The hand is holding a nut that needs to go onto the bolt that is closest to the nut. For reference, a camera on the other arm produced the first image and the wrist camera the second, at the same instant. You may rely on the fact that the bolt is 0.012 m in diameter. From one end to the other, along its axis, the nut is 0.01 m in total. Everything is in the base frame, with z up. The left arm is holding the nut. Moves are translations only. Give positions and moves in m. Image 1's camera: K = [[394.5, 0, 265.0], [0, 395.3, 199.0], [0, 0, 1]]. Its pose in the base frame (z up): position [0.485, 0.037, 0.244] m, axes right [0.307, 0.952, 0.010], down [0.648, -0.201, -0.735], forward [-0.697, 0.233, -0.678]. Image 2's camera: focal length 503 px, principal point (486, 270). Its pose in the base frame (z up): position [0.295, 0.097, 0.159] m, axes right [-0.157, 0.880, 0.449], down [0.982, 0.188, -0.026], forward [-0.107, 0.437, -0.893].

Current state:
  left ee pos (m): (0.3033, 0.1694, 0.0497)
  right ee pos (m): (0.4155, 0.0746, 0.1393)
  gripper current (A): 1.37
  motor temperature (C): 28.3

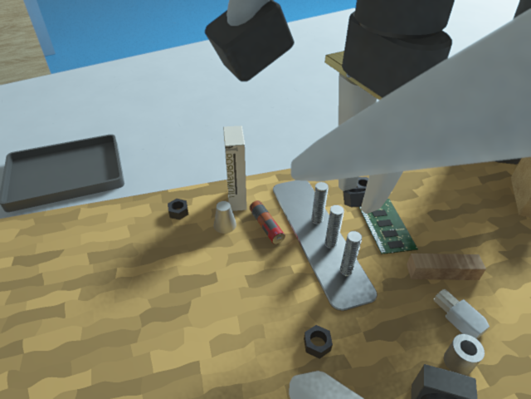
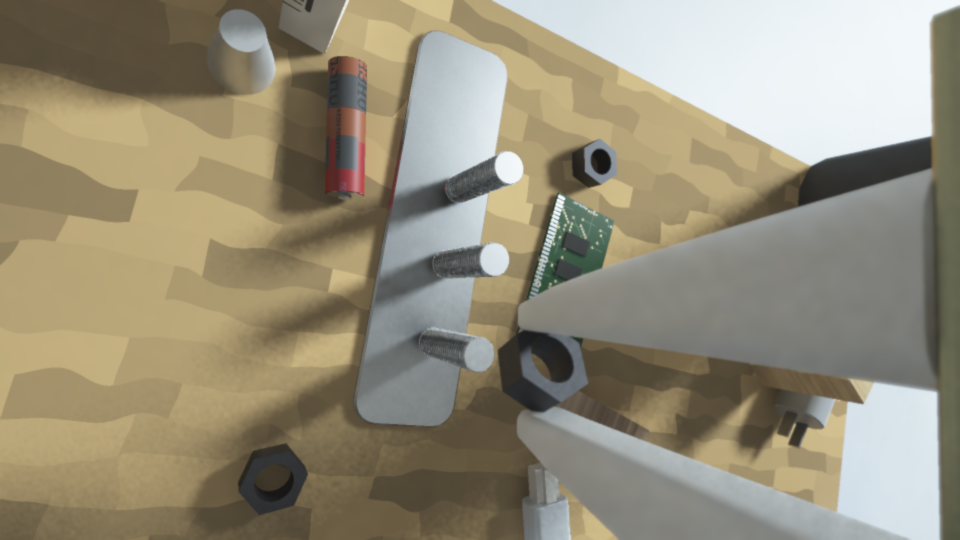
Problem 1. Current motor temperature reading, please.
28.3 C
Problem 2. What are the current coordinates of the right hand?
(0.4155, 0.0746, 0.1393)
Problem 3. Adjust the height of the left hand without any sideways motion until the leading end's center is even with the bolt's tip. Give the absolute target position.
(0.3033, 0.1694, 0.0120)
